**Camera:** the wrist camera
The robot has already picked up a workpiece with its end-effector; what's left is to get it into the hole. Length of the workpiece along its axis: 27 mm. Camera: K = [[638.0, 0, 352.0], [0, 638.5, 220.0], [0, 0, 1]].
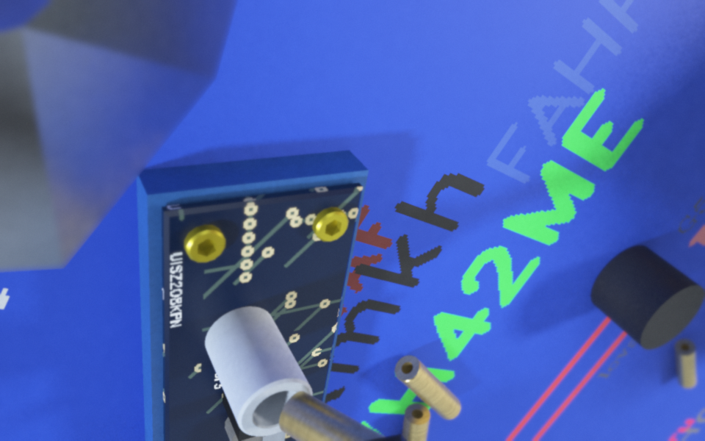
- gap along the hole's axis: 1.6 mm

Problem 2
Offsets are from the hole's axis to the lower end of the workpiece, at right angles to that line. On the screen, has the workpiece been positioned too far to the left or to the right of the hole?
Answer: It has been positioned too far to the right.

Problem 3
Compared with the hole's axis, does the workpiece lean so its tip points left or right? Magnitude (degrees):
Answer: left, 27°

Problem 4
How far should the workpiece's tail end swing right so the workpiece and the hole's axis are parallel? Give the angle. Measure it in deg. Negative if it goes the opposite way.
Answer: -27
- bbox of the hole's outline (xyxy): [253, 391, 299, 427]
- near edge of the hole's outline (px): (270, 396)
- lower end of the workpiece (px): (293, 411)
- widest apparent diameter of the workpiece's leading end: 45 px
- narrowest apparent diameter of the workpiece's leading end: 21 px
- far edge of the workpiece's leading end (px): (299, 422)
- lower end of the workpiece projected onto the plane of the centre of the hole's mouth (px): (289, 403)
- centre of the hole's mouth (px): (277, 409)
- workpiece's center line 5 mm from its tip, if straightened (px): (307, 438)
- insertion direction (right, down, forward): [-0.45, -0.54, 0.71]
